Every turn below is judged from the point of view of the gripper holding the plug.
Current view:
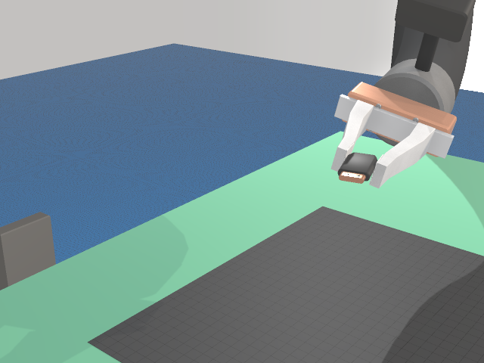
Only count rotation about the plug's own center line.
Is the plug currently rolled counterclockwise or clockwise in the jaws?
clockwise
